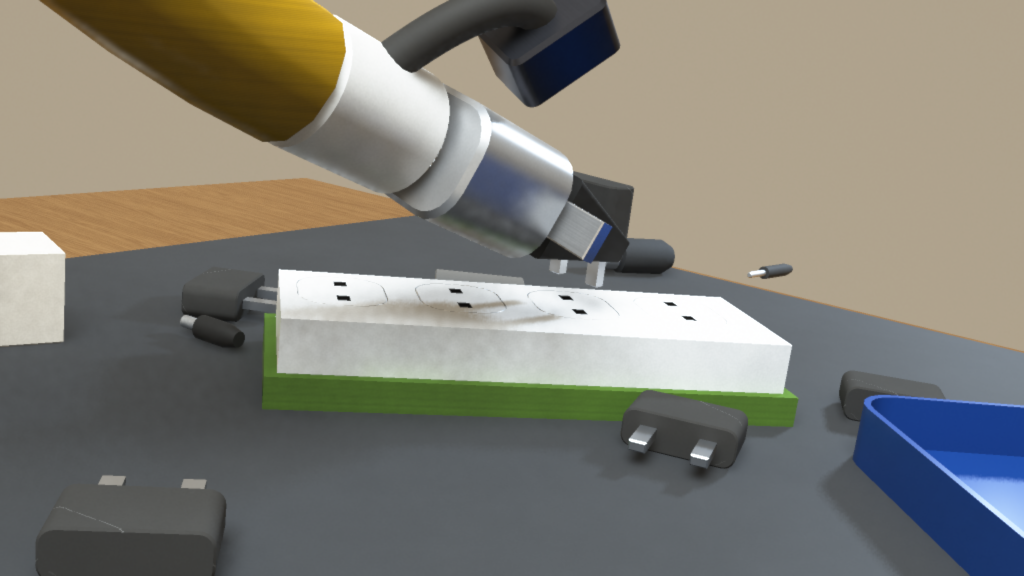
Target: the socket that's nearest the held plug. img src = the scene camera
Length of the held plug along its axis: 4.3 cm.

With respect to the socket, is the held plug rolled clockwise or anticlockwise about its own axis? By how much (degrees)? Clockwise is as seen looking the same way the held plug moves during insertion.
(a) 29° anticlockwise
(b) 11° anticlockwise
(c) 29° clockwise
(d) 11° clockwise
a
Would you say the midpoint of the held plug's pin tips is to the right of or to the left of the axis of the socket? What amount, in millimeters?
0.4 mm left
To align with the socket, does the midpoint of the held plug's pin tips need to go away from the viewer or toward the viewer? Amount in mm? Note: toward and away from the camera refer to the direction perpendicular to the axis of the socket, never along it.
0.3 mm away
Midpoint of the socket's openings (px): [572, 304]
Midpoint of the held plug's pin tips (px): [575, 279]
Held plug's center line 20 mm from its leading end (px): [581, 232]
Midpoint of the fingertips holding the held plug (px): [583, 228]
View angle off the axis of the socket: 76°
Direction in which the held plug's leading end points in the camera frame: [-0.12, 0.96, 0.24]
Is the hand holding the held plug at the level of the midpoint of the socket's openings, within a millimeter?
No
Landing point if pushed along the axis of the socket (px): [571, 304]
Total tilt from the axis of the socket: 0°
